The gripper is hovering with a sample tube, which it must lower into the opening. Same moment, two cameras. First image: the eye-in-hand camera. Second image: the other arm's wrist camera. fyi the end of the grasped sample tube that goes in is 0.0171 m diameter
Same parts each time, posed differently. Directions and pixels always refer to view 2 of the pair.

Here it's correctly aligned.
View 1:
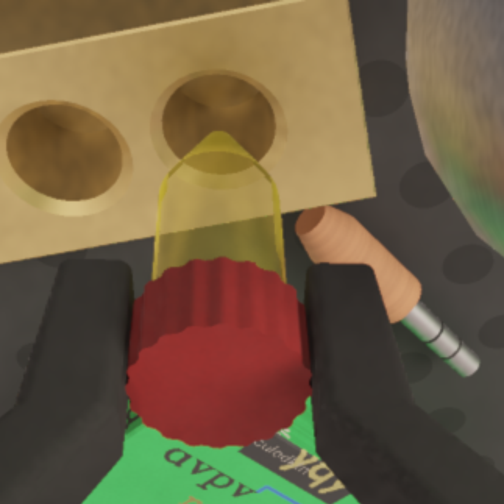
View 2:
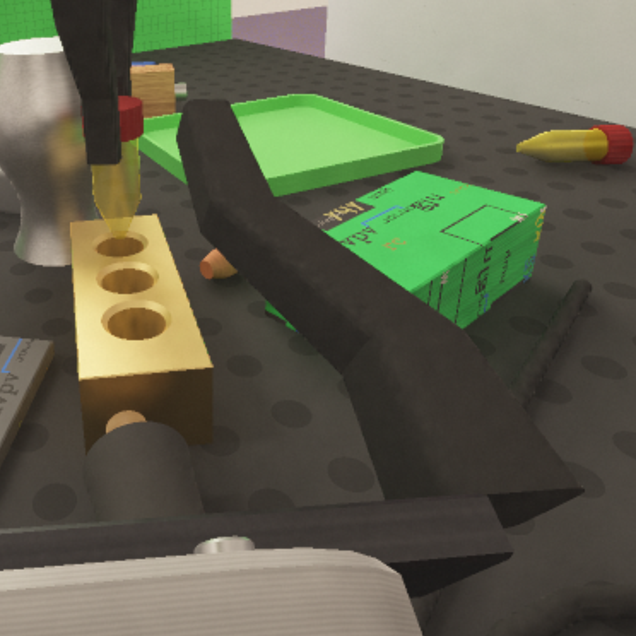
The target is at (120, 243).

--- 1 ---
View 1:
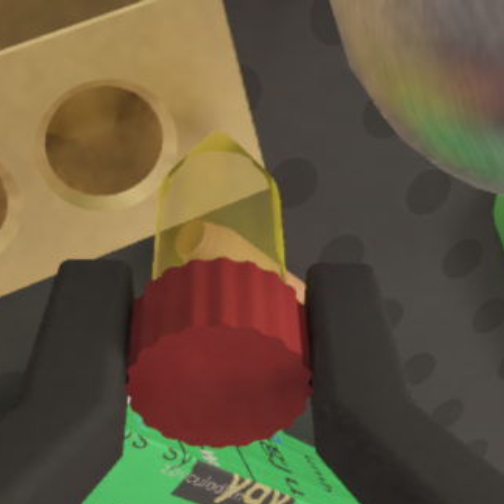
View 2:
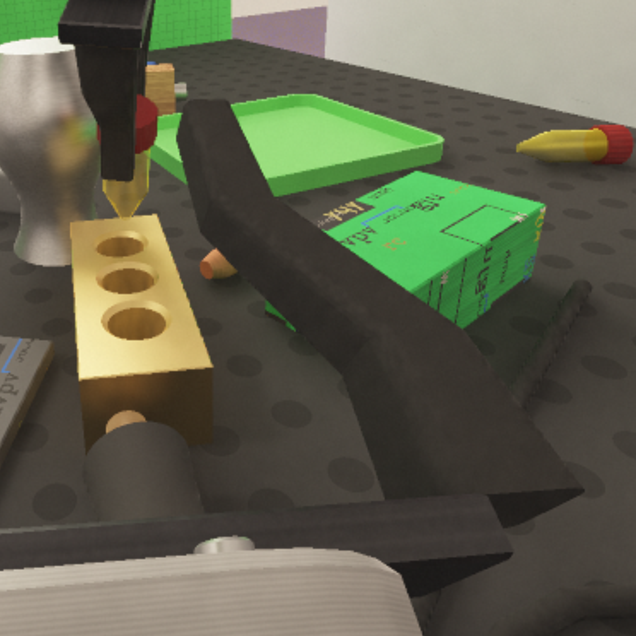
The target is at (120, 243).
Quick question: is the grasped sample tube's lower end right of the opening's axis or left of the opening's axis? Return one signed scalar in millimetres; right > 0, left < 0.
3
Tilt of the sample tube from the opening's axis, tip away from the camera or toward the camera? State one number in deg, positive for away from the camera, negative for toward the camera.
20
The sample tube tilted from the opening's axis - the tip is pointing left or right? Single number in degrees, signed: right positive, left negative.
-3
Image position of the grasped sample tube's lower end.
(125, 216)

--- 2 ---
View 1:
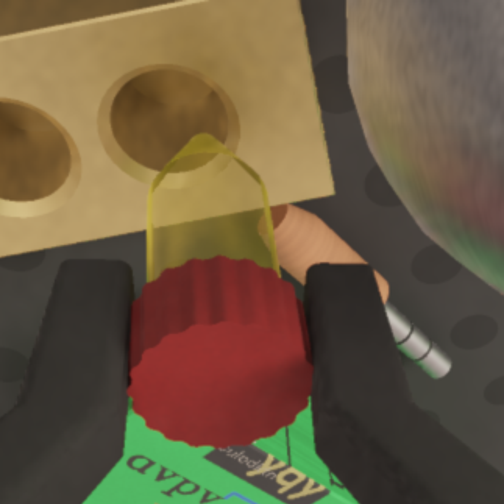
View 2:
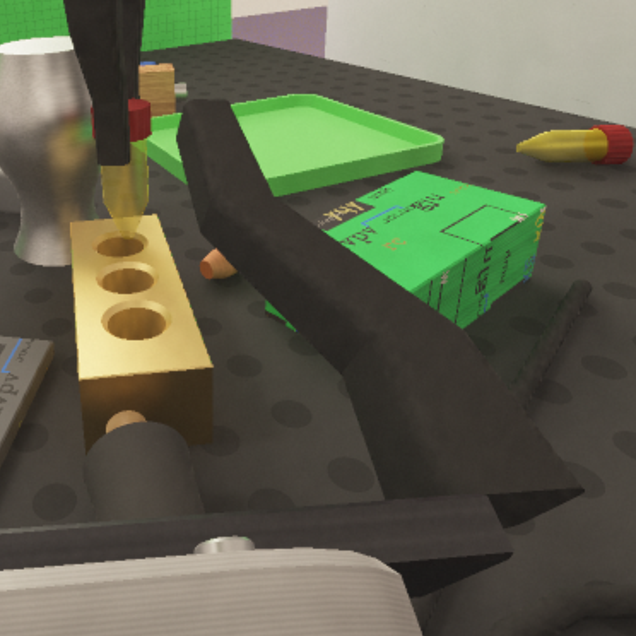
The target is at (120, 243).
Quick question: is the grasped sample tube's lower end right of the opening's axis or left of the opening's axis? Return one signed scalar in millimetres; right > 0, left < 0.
3
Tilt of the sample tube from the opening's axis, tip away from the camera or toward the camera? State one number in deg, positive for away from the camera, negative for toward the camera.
-2
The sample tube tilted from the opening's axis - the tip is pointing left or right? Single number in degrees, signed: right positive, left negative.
0
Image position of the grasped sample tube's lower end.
(128, 236)

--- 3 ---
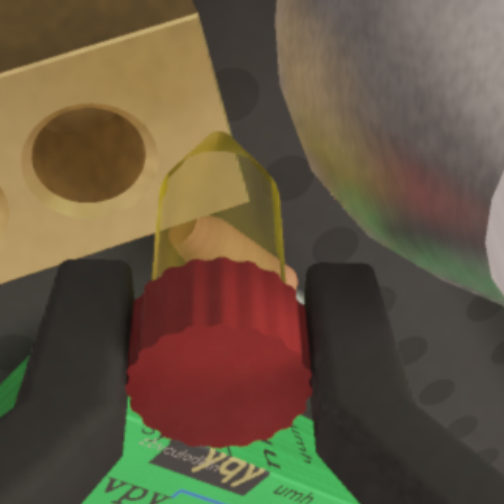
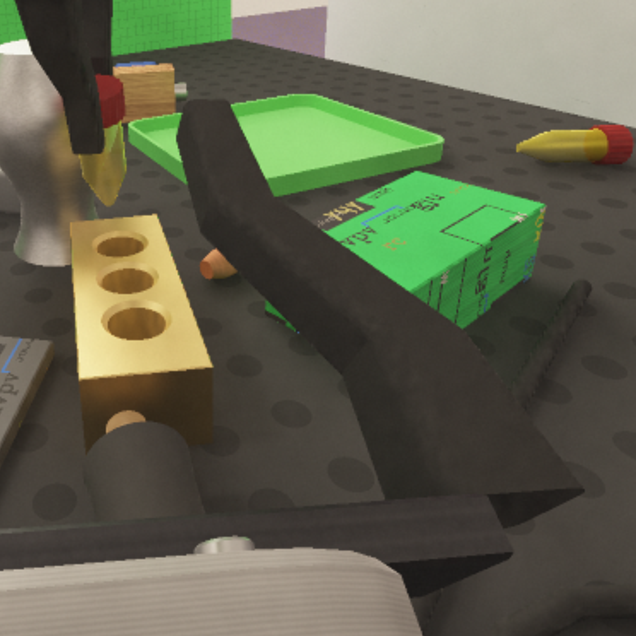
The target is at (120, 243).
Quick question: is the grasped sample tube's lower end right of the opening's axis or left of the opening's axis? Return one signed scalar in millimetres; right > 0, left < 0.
-3
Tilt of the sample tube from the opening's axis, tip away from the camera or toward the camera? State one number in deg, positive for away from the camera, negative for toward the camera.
13
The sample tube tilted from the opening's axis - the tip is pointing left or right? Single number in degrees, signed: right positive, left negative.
3
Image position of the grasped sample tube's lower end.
(108, 203)

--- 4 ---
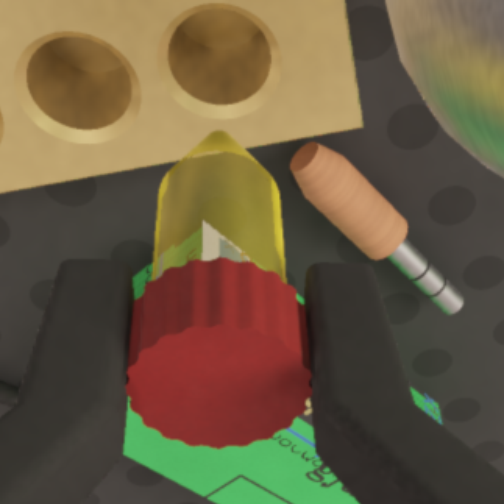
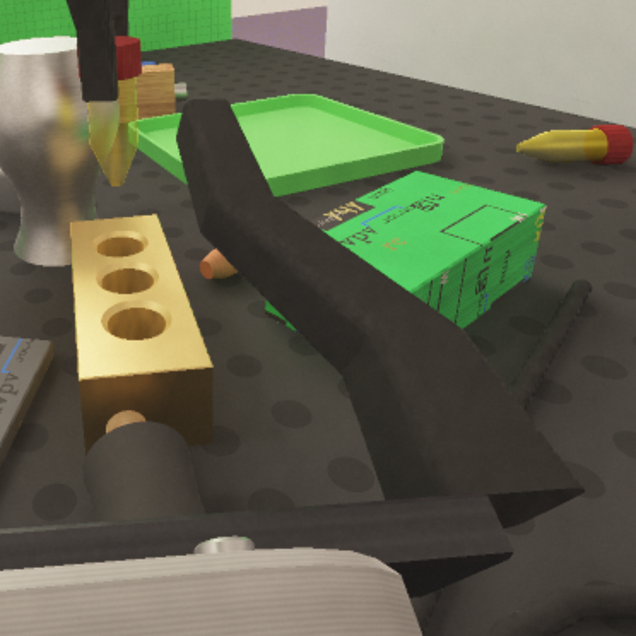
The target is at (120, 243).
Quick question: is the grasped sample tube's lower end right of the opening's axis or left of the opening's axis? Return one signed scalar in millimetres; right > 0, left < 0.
0
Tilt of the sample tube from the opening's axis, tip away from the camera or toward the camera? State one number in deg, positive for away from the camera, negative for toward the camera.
0
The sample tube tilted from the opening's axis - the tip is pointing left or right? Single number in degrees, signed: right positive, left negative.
0
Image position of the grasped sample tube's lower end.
(116, 184)

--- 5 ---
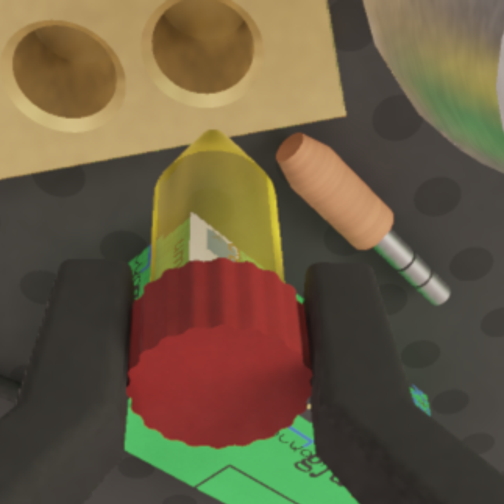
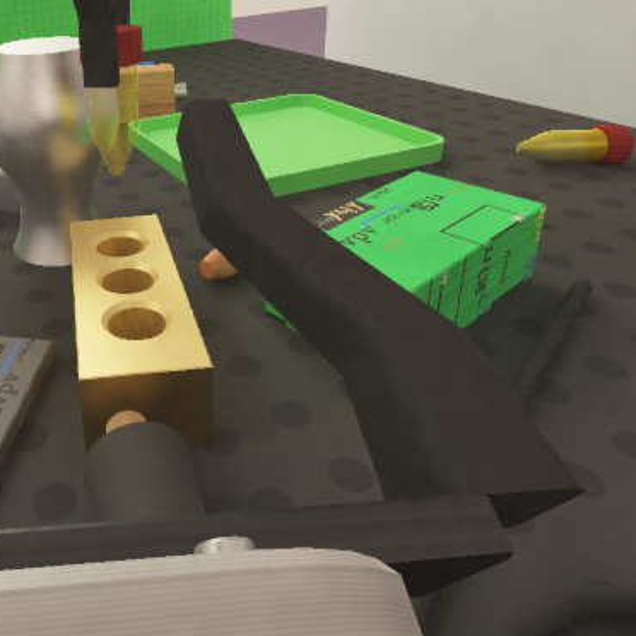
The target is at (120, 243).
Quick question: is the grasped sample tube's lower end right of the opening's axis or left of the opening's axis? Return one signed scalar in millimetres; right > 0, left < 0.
0
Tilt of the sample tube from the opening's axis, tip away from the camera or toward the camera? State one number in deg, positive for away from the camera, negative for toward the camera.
-1
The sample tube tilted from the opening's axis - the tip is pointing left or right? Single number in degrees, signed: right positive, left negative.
-1
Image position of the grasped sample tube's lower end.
(116, 172)
